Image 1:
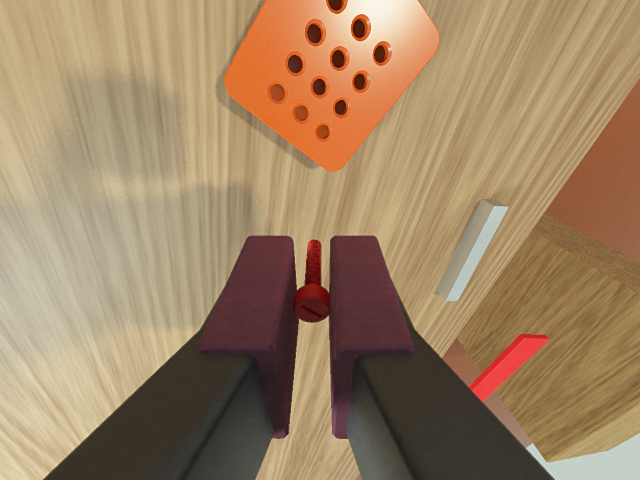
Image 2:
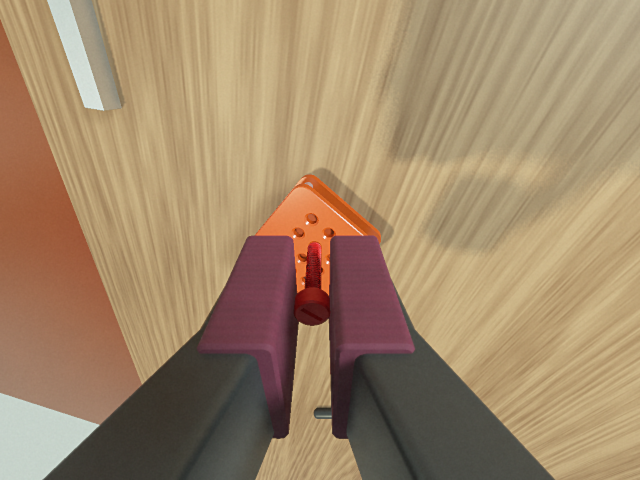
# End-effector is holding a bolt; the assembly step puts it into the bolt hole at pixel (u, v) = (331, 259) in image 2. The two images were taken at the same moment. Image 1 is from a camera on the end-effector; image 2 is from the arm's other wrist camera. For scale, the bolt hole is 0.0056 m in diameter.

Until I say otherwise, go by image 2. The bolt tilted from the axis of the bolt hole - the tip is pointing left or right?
Left
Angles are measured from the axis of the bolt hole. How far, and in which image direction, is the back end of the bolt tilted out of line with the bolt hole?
10° to the right
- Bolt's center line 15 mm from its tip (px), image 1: [313, 281]
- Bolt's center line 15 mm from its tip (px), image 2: [313, 284]
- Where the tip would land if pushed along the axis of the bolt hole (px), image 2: [338, 183]
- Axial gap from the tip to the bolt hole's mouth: 52.4 mm
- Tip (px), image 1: [314, 244]
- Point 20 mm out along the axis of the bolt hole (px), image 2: [324, 284]
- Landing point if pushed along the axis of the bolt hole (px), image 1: [295, 180]
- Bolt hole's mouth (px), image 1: [295, 64]
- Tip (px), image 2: [314, 247]
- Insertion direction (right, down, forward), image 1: [-0.18, -0.54, 0.82]
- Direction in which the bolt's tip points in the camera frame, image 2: [0.00, -0.54, 0.84]
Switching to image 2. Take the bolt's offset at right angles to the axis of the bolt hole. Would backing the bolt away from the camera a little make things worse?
No
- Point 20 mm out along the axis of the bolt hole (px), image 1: [302, 62]
